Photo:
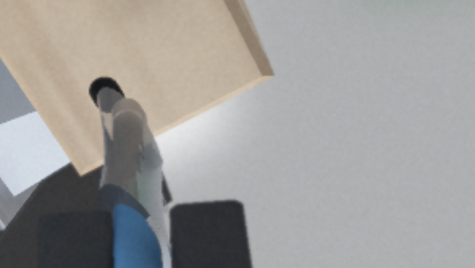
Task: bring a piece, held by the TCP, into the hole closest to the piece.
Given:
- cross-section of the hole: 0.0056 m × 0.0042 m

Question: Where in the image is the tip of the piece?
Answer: (129, 115)
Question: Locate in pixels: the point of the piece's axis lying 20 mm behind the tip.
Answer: (135, 197)
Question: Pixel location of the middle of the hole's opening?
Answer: (107, 95)
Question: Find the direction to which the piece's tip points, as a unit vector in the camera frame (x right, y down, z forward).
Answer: [-0.05, -0.59, 0.81]
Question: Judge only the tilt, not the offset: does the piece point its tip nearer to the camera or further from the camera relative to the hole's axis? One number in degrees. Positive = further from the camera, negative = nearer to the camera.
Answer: 0
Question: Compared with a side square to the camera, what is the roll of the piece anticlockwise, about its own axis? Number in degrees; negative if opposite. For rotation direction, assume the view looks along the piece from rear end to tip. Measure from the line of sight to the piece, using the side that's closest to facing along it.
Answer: 26
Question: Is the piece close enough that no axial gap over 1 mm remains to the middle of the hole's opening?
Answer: no
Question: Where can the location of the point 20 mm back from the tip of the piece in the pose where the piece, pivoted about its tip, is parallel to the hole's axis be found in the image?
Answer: (137, 196)
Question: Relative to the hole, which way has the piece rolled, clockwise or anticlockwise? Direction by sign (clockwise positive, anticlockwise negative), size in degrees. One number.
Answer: 0
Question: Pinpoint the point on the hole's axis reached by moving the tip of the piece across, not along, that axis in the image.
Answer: (108, 129)
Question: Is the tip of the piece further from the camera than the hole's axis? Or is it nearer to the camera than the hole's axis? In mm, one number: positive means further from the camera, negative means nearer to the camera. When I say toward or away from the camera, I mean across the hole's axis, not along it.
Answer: -1.8
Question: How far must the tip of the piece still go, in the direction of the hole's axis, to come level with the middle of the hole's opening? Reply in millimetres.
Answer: 10.4 mm
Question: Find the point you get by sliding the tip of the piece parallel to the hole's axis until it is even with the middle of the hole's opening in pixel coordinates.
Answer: (126, 81)
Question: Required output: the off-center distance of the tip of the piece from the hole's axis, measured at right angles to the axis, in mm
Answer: 3.2
